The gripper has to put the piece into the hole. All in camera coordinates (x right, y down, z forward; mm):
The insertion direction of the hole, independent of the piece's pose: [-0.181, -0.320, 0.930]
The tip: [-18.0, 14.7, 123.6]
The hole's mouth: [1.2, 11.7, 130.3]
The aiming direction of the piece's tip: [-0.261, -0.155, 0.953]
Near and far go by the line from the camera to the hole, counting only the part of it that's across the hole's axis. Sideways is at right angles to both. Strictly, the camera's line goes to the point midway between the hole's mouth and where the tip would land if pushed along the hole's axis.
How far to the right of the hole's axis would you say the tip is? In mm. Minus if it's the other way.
-19.8

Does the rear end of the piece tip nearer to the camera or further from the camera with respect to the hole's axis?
nearer

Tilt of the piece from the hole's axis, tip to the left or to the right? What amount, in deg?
left, 7°
